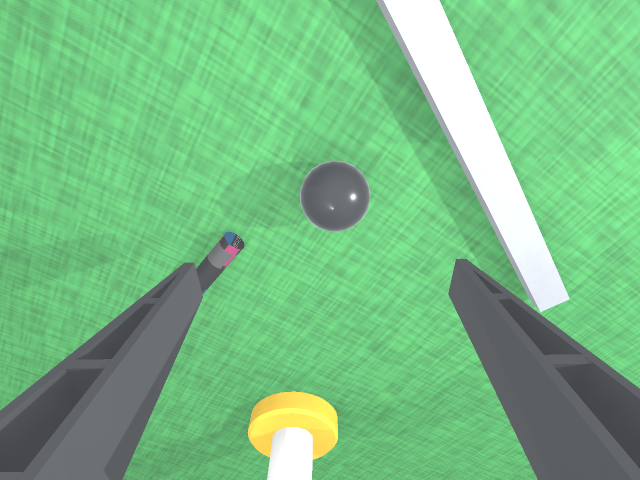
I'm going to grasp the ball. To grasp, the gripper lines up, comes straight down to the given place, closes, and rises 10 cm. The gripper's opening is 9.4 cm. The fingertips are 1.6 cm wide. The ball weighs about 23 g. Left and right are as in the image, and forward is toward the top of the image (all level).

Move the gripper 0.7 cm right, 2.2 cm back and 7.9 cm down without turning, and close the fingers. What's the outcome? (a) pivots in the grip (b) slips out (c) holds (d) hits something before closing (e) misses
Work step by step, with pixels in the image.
Open fingertips: (258, 234) and (410, 232)
Their height above the table: 2.6 cm
Way in: clear.
The fingers overlap it by 1.0 cm from their tips.
They meet a corner or a slope.
That's too steep for friction to hold.
Answer: b

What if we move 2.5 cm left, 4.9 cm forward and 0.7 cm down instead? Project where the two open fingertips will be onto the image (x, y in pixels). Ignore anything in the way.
(99, 140) and (395, 135)

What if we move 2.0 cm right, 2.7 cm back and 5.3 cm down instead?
(275, 263) and (444, 261)
